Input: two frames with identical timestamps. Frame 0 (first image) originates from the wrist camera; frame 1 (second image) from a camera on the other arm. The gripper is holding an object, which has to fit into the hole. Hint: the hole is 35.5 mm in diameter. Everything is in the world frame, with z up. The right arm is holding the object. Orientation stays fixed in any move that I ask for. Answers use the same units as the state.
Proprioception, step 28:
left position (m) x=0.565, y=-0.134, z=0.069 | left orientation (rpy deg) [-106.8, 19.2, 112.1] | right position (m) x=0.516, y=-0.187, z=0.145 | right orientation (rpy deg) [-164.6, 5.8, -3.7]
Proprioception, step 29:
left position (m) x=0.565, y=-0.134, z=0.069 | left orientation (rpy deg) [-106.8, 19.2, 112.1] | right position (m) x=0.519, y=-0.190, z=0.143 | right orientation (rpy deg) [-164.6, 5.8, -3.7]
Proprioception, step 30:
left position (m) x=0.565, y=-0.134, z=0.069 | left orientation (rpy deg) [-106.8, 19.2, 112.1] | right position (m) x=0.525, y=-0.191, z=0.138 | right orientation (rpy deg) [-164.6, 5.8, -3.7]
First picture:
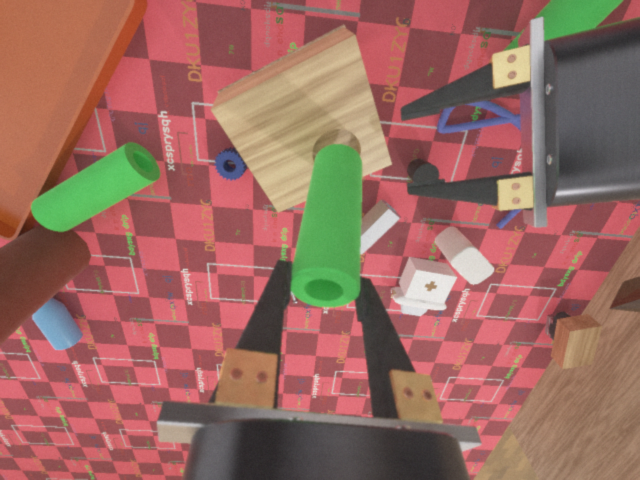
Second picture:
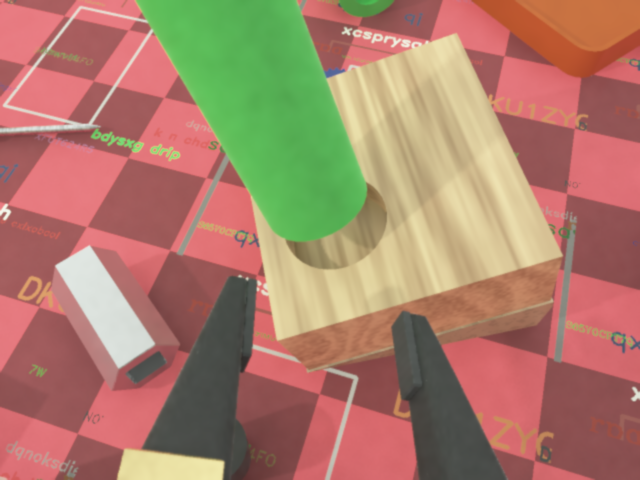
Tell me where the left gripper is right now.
x=0.565, y=-0.134, z=0.069
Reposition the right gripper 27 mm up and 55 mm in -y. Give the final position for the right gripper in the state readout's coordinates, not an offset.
x=0.525, y=-0.246, z=0.165
